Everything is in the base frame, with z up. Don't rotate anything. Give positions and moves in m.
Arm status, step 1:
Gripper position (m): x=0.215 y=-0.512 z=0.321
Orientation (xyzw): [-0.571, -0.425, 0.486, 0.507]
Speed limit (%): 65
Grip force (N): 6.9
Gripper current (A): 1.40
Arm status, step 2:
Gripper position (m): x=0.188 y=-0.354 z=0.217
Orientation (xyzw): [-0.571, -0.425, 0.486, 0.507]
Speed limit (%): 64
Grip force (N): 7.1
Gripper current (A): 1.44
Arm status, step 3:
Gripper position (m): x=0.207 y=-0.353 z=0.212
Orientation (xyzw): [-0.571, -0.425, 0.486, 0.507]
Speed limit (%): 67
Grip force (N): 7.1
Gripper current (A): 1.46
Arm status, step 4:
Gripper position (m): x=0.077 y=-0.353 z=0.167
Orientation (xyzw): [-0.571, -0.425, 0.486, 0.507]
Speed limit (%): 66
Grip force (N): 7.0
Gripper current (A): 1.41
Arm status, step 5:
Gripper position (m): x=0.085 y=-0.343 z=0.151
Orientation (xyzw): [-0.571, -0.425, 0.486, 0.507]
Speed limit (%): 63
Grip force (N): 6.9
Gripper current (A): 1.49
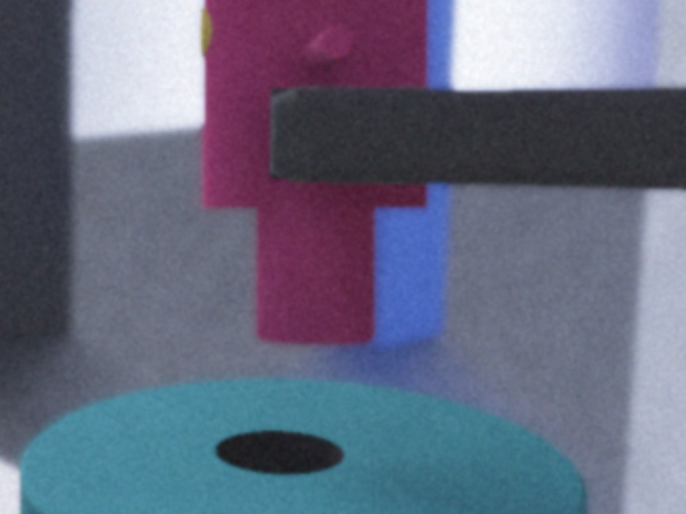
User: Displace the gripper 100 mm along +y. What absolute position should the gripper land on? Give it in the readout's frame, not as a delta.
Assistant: x=0.085 y=-0.243 z=0.151
